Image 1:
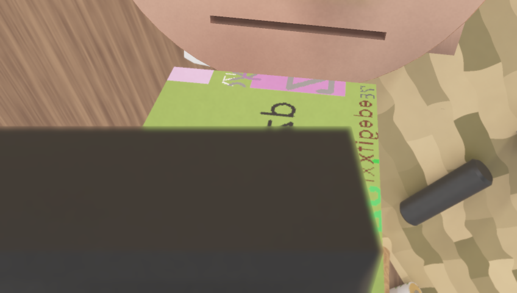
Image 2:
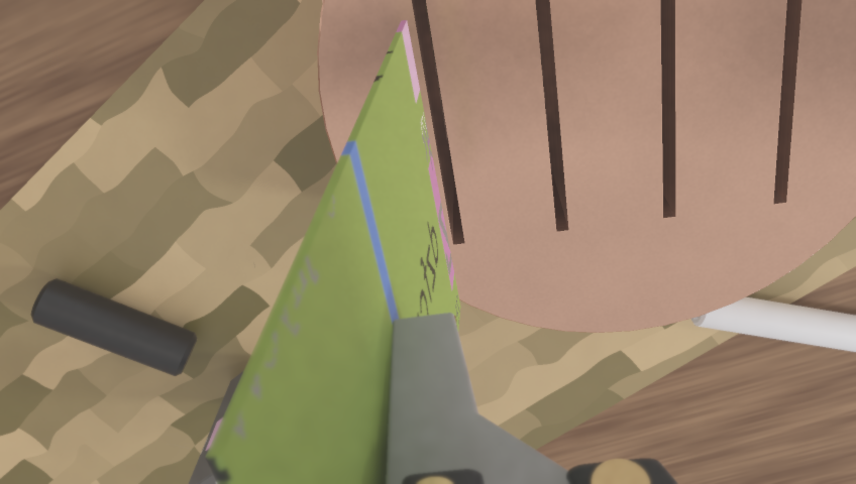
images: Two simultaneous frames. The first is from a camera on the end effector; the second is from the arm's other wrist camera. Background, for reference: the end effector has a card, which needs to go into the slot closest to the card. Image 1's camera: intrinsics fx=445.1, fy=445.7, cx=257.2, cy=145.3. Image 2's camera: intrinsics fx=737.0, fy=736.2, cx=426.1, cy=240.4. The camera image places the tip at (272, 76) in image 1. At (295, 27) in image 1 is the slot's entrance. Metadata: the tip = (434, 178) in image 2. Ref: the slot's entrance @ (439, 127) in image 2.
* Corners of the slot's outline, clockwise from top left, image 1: (210, 15), (386, 32), (384, 40), (210, 23)
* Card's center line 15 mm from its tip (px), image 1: (263, 112)
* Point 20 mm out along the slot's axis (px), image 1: (285, 58)
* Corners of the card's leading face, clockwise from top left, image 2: (402, 29), (408, 28), (459, 299), (454, 300)
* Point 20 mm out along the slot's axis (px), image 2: (437, 166)
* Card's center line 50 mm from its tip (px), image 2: (397, 379)
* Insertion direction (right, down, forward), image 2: [0.04, -0.49, 0.87]
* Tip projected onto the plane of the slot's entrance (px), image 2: (438, 118)
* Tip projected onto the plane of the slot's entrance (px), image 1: (288, 27)
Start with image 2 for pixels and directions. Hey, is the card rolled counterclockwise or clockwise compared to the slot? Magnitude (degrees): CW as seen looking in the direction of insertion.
0°
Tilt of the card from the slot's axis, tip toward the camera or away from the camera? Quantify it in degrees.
Toward, 3°
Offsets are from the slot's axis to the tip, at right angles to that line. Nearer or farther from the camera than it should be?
nearer
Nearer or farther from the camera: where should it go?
farther
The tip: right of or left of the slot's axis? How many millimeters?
Left, 0.5 mm
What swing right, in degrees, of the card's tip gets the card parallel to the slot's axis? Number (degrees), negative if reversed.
-3
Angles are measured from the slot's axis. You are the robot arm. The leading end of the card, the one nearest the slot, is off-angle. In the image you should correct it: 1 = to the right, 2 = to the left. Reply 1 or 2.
2
